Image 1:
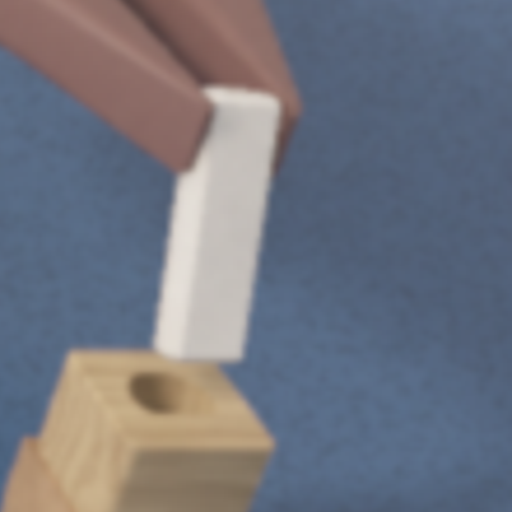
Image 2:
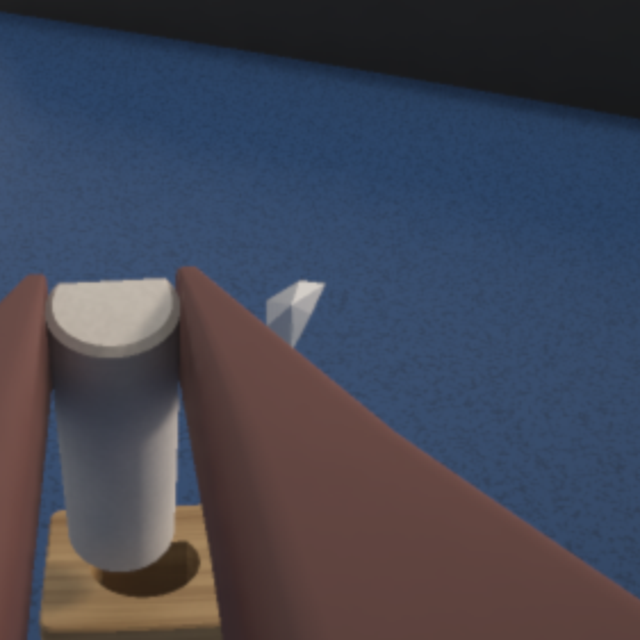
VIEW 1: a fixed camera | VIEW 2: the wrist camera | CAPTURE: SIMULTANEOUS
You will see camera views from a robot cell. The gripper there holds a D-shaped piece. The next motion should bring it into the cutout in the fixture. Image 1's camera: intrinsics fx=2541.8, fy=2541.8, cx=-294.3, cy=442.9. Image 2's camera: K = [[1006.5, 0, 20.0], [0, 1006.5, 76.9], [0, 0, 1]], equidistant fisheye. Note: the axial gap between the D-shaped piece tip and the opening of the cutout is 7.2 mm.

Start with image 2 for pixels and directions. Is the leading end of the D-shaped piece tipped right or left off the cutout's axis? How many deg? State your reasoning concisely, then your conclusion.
Leading end at (121, 530)
30 mm back along its center line: (116, 390)
If it were straight, that would be at (113, 336)
The difference has a component of 1.2 px right
At about 8.46 px/mm, that's 1.2 / 8.46 = 0.1 mm
Its rear end leans asin(0.1 / 30) = 0° that way
Final answer: 0 degrees
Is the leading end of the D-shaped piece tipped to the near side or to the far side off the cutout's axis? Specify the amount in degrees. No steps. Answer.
Far side, 20 degrees
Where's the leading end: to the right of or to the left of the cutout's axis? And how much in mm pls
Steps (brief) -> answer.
Leading end at (121, 530), cutout at (144, 562)
Gap along the axis ≈ 7.2 mm
Pushed straight in, it lands at (122, 570)
Its miss has a component of 22.6 px left
Scale that way ≈ 7.2 px/mm
Offset = 22.6 / 7.2 = 3.1 mm
Final answer: Left, 3.1 mm
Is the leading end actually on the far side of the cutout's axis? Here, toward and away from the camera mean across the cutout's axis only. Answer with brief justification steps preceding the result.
Image 2: leading end at (121, 530), cutout at (144, 562)
Image 1: leading end at (197, 357), cutout at (171, 397)
Let g be the gap along the axis, d the offset away from image 2's camera, and s the offset to the right in image 2
s ≈ -3.1 mm
In image 2 it looks 4.5 mm out along the axis: 0.78 g + 0.63 d + 0.01 s = 4.5
In image 1 it looks 7.8 mm out along the axis: 0.87 g - 0.4 d - 0.29 s = 7.8
Solving: g = 7.2 mm, d = -1.7 mm
Final answer: No
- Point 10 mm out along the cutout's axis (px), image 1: (190, 348)
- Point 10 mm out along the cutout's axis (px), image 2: (143, 506)
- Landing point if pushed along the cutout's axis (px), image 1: (183, 392)
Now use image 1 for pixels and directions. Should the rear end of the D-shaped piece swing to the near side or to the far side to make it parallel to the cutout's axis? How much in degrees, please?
Near side, 17 degrees
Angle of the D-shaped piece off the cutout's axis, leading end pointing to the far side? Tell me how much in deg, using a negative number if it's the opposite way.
-17
